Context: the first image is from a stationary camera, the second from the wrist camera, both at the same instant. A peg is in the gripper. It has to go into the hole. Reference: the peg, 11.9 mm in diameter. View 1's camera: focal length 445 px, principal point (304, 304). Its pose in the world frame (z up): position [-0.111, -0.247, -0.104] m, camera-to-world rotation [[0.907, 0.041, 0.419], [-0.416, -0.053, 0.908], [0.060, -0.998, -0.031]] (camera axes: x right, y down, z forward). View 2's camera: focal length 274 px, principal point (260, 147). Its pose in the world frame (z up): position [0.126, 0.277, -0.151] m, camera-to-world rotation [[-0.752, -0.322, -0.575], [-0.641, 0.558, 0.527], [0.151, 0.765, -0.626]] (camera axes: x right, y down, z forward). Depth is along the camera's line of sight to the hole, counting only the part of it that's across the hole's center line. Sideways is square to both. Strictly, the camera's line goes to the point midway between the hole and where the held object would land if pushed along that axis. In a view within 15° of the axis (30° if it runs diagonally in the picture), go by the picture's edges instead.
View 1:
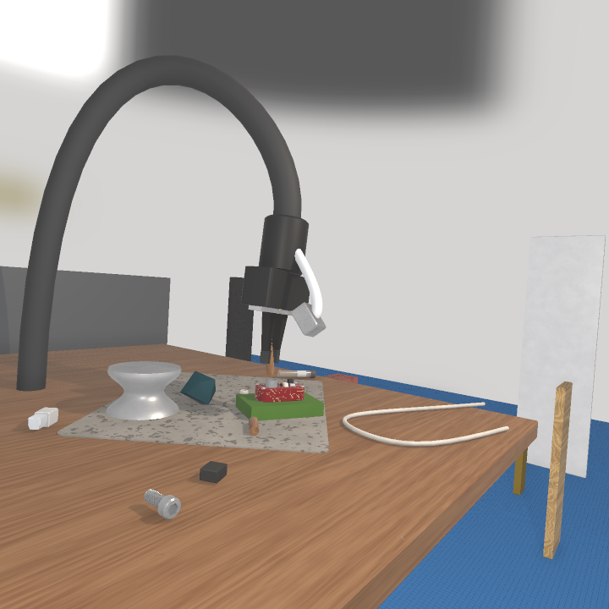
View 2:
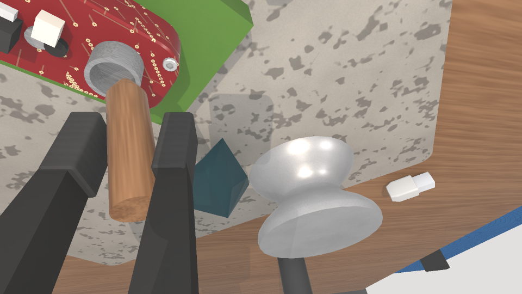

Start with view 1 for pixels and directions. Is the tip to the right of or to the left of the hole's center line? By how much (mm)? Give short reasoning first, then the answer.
Tip at (270, 377), hole at (271, 379)
Gap along the axis ≈ 4.2 mm
Pushed straight in, it lands at (270, 380)
Its miss has a component of 1.1 px to the left
Scale that way ≈ 0.7 px/mm
Offset = 1.1 / 0.7 = 1.6 mm
=> 1.6 mm left
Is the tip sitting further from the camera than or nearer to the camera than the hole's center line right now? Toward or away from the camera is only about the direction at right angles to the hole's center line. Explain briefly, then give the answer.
View 1: tip at (270, 377), hole at (271, 379)
View 2: tip at (125, 84), hole at (113, 80)
Let g be the gap along the axis, d the offset away from view 1's camera, and s the offset to the right in view 1
s ≈ -1.5 mm
In view 1 it looks 3.1 mm out along the axis: 0.98 g + 0.2 d = 3.1
In view 2 it looks -0.2 mm out along the axis: 0.64 g + 0.68 d - 0.36 s = -0.2
Solving: g = 4.2 mm, d = -5.0 mm
=> nearer
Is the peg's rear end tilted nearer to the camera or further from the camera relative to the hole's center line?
nearer
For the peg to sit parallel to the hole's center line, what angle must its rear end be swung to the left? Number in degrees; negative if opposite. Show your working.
Tip at (270, 377)
10 mm back along its center line: (270, 370)
If it were straight, that would be at (271, 370)
The difference has a component of 0.9 px to the left
At about 0.71 px/mm, that's 0.9 / 0.71 = 1.3 mm
Its rear end leans asin(1.3 / 10) = 7° that way, so its tip points to the right
=> -7
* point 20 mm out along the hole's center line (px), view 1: (272, 365)
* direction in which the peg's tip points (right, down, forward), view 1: [0.07, 0.98, 0.18]
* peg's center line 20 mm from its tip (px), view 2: (130, 127)
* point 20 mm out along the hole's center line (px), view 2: (100, 121)
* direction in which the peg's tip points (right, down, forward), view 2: [-0.34, -0.76, 0.56]
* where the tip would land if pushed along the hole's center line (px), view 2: (127, 76)
